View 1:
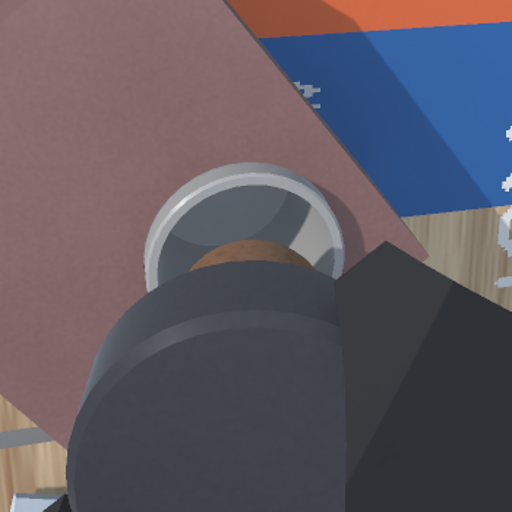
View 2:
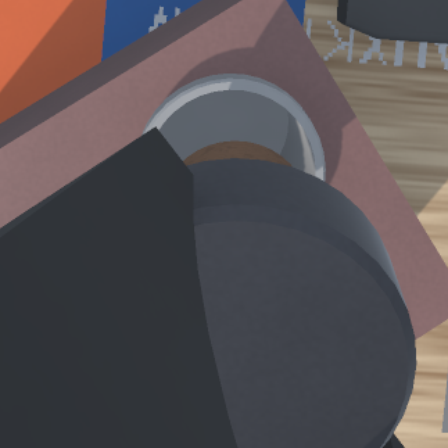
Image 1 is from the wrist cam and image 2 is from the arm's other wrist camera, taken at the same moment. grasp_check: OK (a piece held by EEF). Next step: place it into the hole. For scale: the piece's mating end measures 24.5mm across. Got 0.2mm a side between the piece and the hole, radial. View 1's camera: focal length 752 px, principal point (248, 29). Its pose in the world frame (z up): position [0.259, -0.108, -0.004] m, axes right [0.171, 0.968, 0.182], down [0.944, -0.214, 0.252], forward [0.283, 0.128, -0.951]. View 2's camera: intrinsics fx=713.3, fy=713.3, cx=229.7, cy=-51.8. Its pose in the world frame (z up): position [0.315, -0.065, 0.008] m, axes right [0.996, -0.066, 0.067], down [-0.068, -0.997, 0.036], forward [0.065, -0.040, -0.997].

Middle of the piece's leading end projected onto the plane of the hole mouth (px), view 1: (240, 268)
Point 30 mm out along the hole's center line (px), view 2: (250, 276)
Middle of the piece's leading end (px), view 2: (235, 207)
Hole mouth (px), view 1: (247, 267)
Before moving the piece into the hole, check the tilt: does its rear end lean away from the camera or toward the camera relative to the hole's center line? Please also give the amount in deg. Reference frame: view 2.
Away, 9 deg
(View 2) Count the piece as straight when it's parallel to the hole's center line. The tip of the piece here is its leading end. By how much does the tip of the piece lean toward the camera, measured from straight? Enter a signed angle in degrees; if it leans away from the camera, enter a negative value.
9°
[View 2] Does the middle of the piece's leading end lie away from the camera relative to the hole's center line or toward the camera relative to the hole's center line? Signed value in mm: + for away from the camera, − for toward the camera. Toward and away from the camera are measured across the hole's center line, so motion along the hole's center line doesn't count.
1.0
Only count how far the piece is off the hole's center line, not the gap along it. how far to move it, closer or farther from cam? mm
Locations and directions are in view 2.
closer, 1.0 mm
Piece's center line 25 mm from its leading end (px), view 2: (236, 351)
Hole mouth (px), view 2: (231, 174)
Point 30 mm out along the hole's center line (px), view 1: (302, 433)
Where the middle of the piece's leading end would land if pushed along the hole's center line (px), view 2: (230, 181)
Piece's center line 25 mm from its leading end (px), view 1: (254, 463)
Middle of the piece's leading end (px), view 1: (252, 309)
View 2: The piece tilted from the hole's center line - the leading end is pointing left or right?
Right
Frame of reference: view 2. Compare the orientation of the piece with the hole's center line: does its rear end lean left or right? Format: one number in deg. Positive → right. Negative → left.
-6
